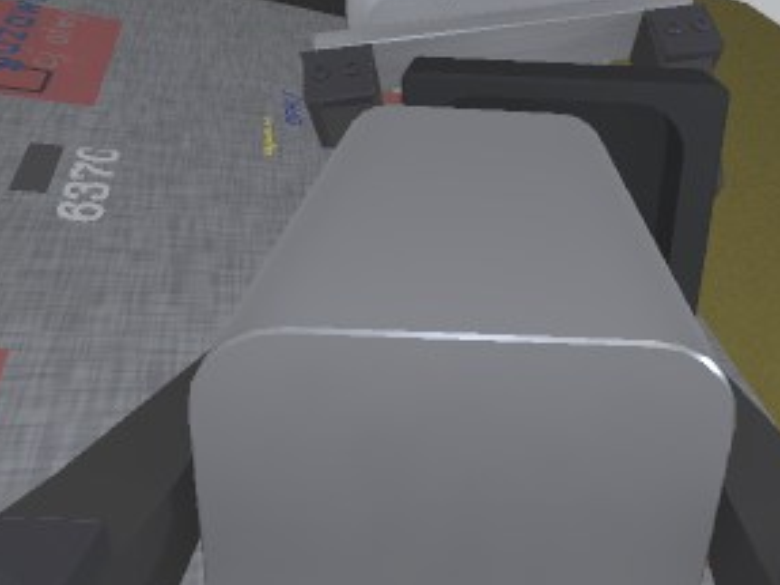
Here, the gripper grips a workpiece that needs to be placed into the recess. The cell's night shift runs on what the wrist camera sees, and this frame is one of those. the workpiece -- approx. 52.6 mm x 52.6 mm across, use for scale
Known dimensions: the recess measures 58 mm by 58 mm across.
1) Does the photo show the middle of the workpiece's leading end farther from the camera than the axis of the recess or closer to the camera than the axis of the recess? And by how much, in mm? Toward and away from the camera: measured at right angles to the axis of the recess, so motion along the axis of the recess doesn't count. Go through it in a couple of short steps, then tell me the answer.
Leading end at (470, 228), recess at (546, 222)
Gap along the axis ≈ 10.0 mm
Pushed straight in, it lands at (472, 208)
Its miss has a component of 15.7 px closer to the camera
Scale that way ≈ 4.04 px/mm
Offset = 15.7 / 4.04 = 3.9 mm
Answer: closer, 3.9 mm
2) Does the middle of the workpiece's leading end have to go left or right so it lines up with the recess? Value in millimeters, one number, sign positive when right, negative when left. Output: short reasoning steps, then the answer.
Leading end at (470, 228), recess at (546, 222)
Gap along the axis ≈ 10.0 mm
Pushed straight in, it lands at (472, 208)
Its miss has a component of 73.6 px left
Scale that way ≈ 4.43 px/mm
Offset = 73.6 / 4.43 = 16.6 mm
Answer: 16.6
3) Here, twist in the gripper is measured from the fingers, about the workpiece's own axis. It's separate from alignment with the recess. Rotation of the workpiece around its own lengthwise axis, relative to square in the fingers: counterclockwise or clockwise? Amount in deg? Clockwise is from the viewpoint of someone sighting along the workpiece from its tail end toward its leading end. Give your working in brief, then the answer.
Across its leading end, its midline runs from (344, 222) to (594, 234)
Square in the fingers, that would run from (344, 225) to (594, 231)
So it's rolled about 1° clockwise
Answer: clockwise, 1°
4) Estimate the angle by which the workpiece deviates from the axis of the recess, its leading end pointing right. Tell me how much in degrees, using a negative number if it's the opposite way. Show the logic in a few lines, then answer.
Leading end at (470, 228)
50 mm back along its center line: (464, 396)
If it were straight, that would be at (452, 395)
The difference has a component of 12.4 px right
At about 7.3 px/mm, that's 12.4 / 7.3 = 1.7 mm
Its tail end leans asin(1.7 / 50) = 2° that way, so its leading end points left
Answer: -2
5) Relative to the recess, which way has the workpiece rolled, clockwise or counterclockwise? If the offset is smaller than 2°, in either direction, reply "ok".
ok
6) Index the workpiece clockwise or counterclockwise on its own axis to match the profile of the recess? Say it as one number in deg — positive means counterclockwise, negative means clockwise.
1
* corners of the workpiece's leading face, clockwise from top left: (343, 101), (608, 116), (581, 339), (345, 330)
